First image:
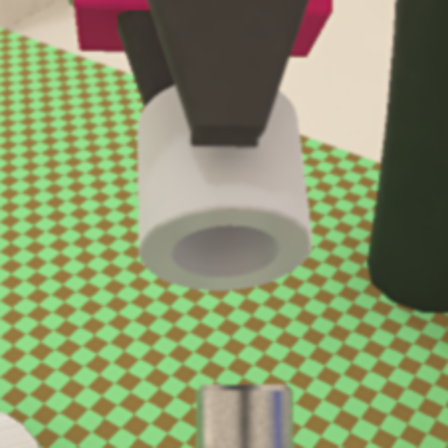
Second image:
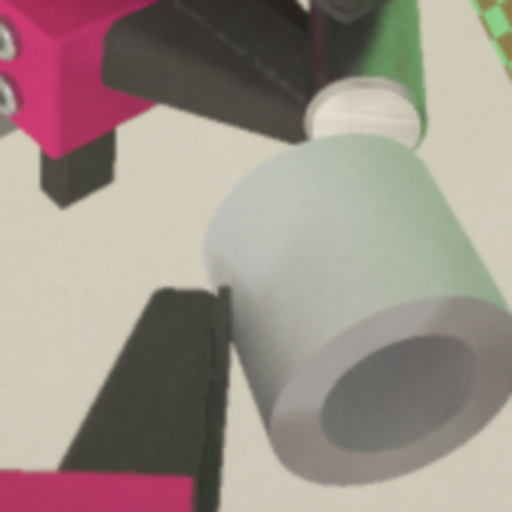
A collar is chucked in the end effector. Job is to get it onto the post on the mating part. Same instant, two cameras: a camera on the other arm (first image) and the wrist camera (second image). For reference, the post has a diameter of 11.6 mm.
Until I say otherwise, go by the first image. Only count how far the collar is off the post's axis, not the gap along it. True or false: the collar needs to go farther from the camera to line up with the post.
True
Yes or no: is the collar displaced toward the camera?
Yes
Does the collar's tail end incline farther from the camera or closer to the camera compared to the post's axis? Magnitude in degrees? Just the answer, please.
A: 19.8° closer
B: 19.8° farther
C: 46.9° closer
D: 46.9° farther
B
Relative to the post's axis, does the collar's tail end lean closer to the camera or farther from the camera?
Farther
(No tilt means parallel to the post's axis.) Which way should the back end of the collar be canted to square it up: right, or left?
It should be canted right.
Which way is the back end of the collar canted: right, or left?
It's canted left.
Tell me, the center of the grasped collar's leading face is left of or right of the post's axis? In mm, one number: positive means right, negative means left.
-2.1
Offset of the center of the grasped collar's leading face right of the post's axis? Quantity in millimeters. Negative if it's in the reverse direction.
-2.1
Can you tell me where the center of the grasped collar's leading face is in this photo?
(225, 252)
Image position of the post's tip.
(244, 384)
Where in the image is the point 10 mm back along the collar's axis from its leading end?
(220, 181)
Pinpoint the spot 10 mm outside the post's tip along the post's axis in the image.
(243, 301)
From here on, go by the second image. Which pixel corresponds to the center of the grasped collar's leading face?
(319, 225)
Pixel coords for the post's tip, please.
(366, 128)
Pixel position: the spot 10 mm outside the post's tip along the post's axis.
(368, 205)
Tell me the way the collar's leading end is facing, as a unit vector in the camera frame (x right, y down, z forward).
[-0.32, -0.57, 0.76]
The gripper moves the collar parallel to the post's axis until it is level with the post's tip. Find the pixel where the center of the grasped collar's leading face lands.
(321, 105)
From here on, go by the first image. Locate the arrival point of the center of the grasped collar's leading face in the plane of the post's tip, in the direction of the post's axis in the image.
(226, 384)
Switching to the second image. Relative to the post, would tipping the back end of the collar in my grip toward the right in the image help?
No
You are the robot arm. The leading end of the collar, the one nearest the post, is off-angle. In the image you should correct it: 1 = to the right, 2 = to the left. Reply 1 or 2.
1
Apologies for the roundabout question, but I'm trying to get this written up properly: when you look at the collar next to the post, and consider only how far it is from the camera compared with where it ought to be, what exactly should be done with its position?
Move it farther from the camera
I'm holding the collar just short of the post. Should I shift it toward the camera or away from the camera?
I should shift it away from the camera.
